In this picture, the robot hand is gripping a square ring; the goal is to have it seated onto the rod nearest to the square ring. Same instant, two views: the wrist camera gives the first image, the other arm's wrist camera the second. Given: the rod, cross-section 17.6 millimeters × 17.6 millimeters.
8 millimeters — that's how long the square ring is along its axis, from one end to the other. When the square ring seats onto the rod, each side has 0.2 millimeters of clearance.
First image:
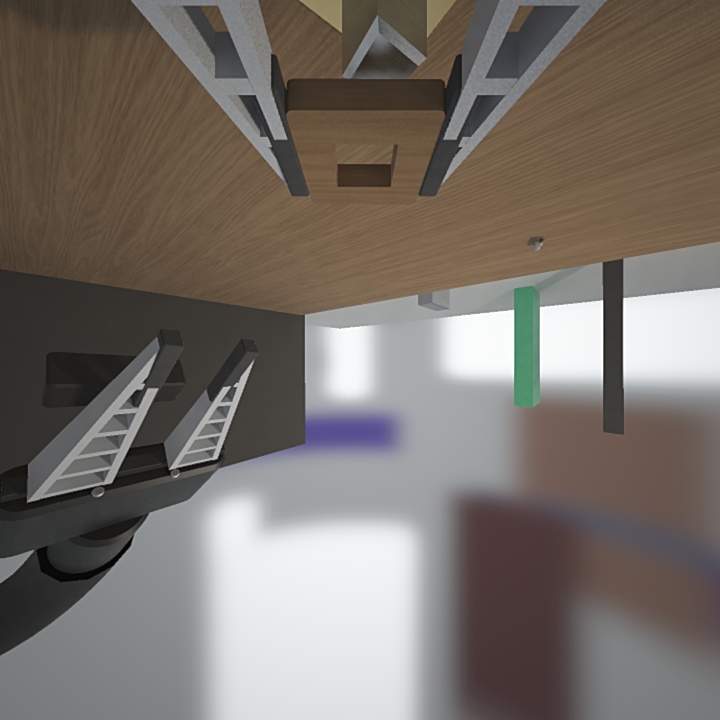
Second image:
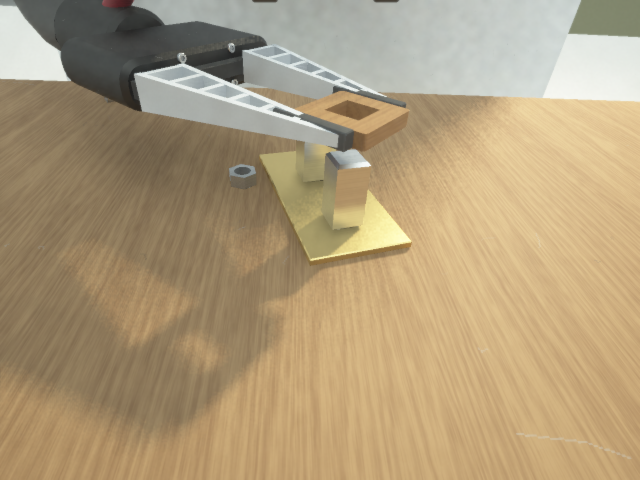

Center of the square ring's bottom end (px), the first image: x=364, y=142
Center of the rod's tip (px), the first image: x=383, y=73
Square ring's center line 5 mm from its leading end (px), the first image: x=364, y=159
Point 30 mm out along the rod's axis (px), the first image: x=383, y=175
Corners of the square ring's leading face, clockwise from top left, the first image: x=284, y=77, x=447, y=77, x=414, y=183, x=312, y=183
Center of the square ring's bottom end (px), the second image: x=350, y=126
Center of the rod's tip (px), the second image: x=348, y=156
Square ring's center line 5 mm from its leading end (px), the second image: x=352, y=115
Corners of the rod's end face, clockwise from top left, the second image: x=329, y=151, x=355, y=149, x=367, y=161, x=340, y=164
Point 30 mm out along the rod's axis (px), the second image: x=354, y=95
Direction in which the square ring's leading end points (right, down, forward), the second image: [-0.05, 0.79, 0.61]
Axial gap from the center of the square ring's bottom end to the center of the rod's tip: 18 mm
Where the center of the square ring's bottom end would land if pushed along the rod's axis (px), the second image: x=347, y=162
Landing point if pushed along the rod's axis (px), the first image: x=364, y=83
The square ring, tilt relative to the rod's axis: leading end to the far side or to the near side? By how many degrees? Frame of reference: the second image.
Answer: 0 deg
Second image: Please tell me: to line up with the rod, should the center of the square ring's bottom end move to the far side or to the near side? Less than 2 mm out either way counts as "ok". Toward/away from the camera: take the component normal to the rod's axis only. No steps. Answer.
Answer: Far side
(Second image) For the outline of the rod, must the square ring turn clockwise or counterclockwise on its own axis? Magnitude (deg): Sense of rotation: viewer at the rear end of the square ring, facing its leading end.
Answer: Clockwise, 34 deg
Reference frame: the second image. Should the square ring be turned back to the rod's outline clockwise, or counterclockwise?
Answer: clockwise
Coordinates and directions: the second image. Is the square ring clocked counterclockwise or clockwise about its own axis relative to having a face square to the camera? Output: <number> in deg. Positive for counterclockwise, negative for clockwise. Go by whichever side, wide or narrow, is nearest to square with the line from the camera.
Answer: -31
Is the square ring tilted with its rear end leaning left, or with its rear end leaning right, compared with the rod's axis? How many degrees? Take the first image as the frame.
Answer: 0 deg
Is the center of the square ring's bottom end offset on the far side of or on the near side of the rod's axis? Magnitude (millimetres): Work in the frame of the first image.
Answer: Far side, 3 mm
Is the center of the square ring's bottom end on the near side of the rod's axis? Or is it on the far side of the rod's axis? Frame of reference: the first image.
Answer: Far side
